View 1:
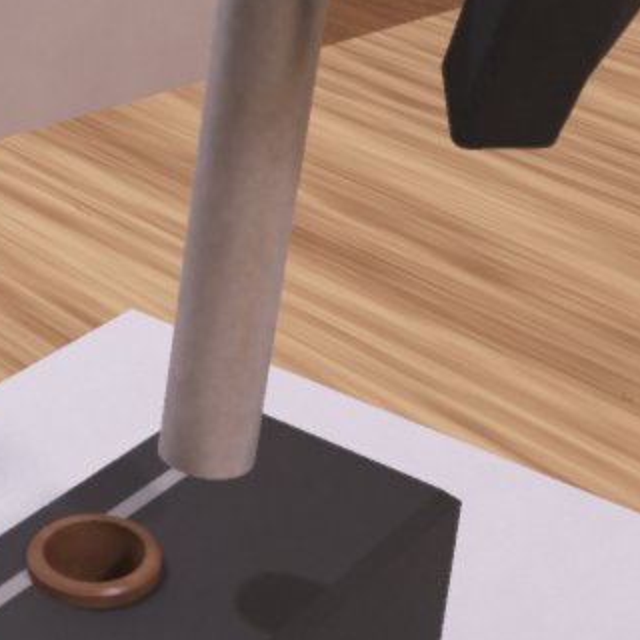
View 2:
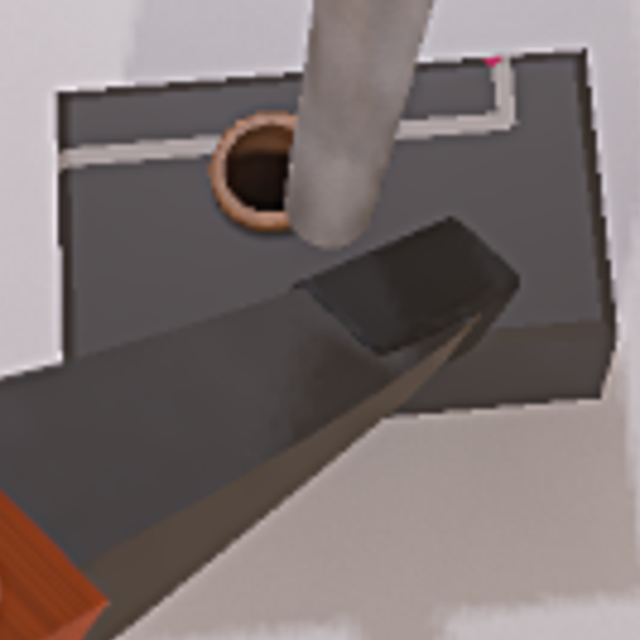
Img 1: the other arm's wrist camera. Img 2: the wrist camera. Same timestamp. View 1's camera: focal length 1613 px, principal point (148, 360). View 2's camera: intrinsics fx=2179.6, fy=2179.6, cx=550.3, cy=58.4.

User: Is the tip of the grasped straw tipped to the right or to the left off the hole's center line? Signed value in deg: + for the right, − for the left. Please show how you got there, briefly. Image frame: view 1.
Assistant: Tip at (206, 454)
30 mm back along its center line: (251, 144)
If it were straight, that would be at (222, 153)
The difference has a component of 29.5 px to the right
At about 11.91 px/mm, that's 29.5 / 11.91 = 2.5 mm
Its rear end leans asin(2.5 / 30) = 5° that way, so its tip points to the left
Final answer: -5
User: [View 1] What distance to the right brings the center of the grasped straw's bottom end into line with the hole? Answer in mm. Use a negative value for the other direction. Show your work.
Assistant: Tip at (206, 454), hole at (94, 550)
Gap along the axis ≈ 11.2 mm
Pushed straight in, it lands at (200, 552)
Its miss has a component of 106.3 px to the right
Scale that way ≈ 10.42 px/mm
Offset = 106.3 / 10.42 = 10.2 mm
Final answer: -10.2
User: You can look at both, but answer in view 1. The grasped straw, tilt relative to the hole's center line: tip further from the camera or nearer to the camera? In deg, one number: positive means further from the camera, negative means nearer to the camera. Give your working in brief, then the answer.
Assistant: Tip at (206, 454)
30 mm back along its center line: (251, 144)
If it were straight, that would be at (222, 153)
The difference has a component of 11.6 px further from the camera
At about 4.61 px/mm, that's 11.6 / 4.61 = 2.5 mm
Its rear end leans asin(2.5 / 30) = 5° that way, so its tip points nearer to the camera
Final answer: -5
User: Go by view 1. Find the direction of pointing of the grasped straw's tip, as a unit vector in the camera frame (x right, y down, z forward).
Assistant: [-0.11, 0.90, 0.42]
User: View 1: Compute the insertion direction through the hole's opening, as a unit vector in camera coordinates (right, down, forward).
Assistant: [-0.03, 0.87, 0.50]
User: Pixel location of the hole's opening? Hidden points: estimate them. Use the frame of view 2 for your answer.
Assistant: (270, 168)
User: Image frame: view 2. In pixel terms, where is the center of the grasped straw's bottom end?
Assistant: (329, 204)
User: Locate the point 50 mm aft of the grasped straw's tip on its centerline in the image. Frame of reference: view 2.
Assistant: (366, 30)
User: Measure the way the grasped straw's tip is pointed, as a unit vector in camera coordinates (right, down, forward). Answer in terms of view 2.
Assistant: [-0.15, 0.34, 0.93]
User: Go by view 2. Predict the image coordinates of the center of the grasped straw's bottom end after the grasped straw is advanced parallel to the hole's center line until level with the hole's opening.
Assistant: (335, 234)
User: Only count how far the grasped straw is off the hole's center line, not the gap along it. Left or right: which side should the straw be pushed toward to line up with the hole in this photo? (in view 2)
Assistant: left
